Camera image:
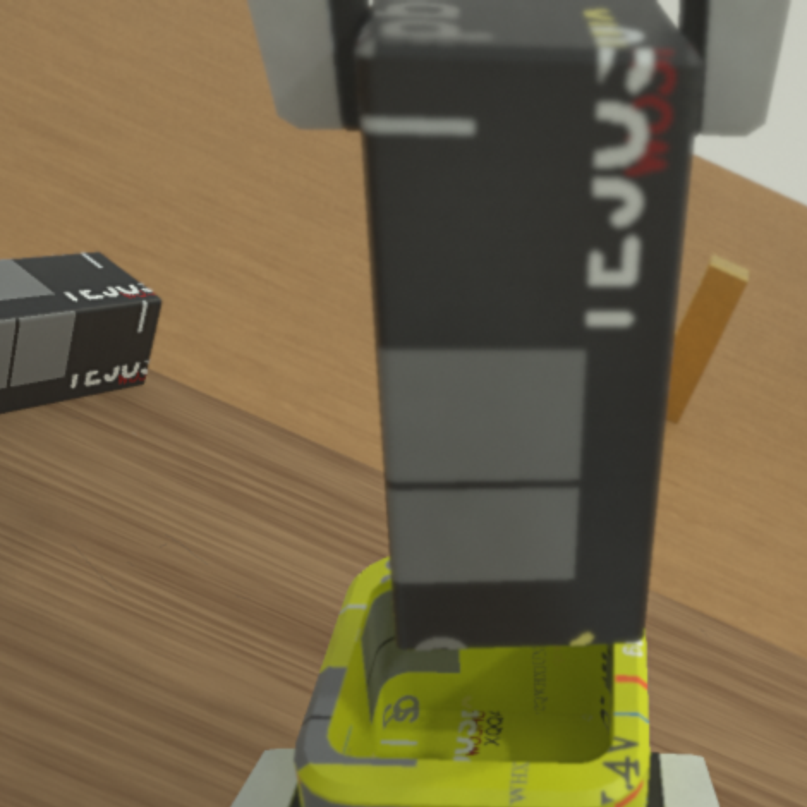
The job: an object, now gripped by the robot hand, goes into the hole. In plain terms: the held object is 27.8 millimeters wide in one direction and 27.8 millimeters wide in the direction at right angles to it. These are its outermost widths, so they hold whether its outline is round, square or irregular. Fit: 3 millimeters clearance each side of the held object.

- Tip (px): (516, 573)
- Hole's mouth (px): (482, 660)
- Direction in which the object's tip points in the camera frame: [-0.05, 0.83, 0.55]
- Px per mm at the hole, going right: 7.8
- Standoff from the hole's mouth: 14.0 mm
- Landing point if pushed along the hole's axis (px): (518, 660)
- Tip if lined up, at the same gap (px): (479, 573)
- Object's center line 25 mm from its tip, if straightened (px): (513, 391)
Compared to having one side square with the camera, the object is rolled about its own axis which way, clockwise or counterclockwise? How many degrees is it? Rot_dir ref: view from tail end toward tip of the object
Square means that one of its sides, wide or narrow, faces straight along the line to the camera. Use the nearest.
Counterclockwise, 3°
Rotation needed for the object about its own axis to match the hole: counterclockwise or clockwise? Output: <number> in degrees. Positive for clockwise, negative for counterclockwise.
7
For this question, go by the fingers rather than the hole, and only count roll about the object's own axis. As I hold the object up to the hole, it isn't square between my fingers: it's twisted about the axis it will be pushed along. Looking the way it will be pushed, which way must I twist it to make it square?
Clockwise
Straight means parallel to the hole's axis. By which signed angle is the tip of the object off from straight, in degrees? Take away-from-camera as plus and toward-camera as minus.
+2°
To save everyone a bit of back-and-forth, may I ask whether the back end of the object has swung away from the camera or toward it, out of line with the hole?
Toward
